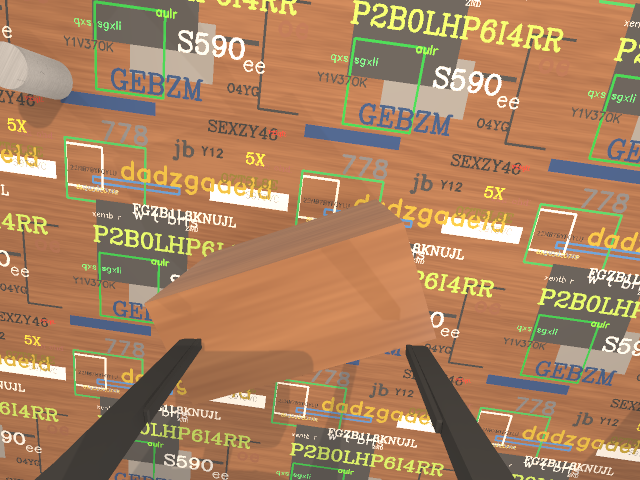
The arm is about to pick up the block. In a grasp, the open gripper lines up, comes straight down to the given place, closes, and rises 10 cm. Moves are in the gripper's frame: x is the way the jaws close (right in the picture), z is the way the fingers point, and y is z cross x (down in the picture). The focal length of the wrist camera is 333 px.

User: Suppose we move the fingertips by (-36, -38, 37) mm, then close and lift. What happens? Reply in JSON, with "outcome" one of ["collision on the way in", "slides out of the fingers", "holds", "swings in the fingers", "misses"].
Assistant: {"outcome": "collision on the way in"}

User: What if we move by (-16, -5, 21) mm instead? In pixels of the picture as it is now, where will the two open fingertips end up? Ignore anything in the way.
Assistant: (184, 308) and (361, 313)

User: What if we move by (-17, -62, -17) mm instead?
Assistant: (113, 191) and (374, 195)

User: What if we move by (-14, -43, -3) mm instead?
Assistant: (153, 242) and (377, 246)

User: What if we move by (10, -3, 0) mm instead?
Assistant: (226, 337) and (431, 343)

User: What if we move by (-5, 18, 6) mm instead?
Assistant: (198, 372) and (387, 378)

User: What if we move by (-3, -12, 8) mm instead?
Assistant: (200, 305) and (396, 311)

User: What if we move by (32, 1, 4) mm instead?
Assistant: (282, 341) and (483, 347)

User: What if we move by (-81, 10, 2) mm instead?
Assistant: (18, 356) and (208, 362)
